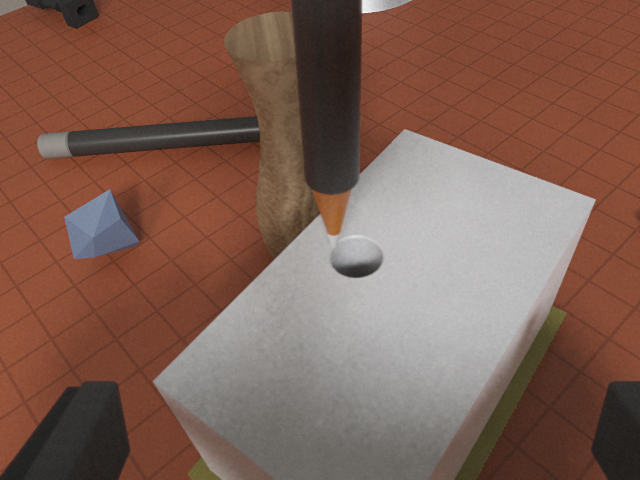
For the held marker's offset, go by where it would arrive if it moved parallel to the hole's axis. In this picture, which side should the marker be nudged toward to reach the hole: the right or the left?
It should be nudged toward the right.
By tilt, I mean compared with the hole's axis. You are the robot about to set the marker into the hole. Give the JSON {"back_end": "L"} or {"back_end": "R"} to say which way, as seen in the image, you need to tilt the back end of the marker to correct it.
{"back_end": "L"}
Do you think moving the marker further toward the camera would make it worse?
No
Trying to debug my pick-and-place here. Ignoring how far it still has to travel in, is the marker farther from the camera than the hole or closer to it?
Farther
